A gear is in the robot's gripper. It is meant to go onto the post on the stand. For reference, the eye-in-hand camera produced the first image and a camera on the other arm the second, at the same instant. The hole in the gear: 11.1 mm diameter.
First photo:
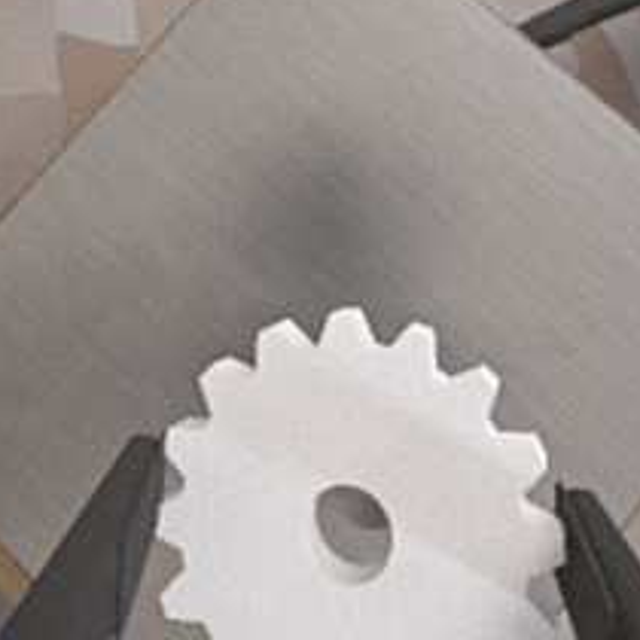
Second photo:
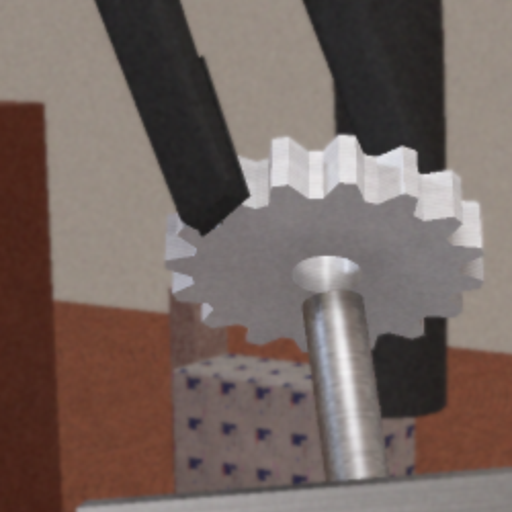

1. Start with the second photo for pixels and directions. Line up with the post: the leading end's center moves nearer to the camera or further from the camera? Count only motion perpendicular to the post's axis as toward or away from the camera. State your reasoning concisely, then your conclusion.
The second photo: leading end at [326, 274], post at [332, 303]
The first photo: leading end at [357, 517], post at [371, 490]
Let g be the gap along the axis, d the offset away from the second photo's camera, and s the offset to the right in the second photo
s ≈ -0.3 mm
In the second photo it looks 4.5 mm out along the axis: 0.92 g - 0.39 d = 4.5
In the first photo it looks -2.3 mm across the axis (right is positive): -0.9 d - 0.44 s = -2.3
Solving: g = 6.0 mm, d = 2.7 mm
Answer: Nearer

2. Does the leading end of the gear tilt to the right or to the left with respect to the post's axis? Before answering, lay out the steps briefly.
Leading end at [326, 274]
10 mm back along its center line: [326, 222]
If it were straight, that would be at [318, 218]
The difference has a component of 7.1 px to the right
At about 6.27 px/mm, that's 7.1 / 6.27 = 1.1 mm
Its tail end leans asin(1.1 / 10) = 6° that way, so its leading end points to the left
Answer: Left

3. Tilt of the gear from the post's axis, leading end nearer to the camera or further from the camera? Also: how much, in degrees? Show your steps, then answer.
Leading end at [326, 274]
10 mm back along its center line: [326, 222]
If it were straight, that would be at [318, 218]
The difference has a component of 3.9 px further from the camera
At about 2.78 px/mm, that's 3.9 / 2.78 = 1.4 mm
Its tail end leans asin(1.4 / 10) = 8° that way, so its leading end points nearer to the camera
Answer: Nearer, 8°

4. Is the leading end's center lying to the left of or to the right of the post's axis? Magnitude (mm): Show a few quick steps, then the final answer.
Leading end at [326, 274], post at [332, 303]
Gap along the axis ≈ 6.1 mm
Pushed straight on, it lands at [331, 310]
Its miss has a component of 1.7 px to the left
Scale that way ≈ 6.47 px/mm
Offset = 1.7 / 6.47 = 0.3 mm
Answer: Left, 0.3 mm
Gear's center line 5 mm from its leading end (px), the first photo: [351, 527]
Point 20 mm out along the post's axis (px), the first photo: [379, 534]
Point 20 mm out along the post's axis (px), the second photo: [316, 188]
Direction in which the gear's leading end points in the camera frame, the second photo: [0.06, 0.87, -0.49]
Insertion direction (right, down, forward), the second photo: [0.17, 0.92, -0.35]
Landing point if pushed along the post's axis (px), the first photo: [356, 504]

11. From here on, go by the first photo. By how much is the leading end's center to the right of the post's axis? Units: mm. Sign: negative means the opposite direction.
-2.1

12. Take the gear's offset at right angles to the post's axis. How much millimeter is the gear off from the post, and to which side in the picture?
2.1 mm to the left

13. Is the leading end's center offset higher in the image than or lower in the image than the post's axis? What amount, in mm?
Lower, 1.7 mm
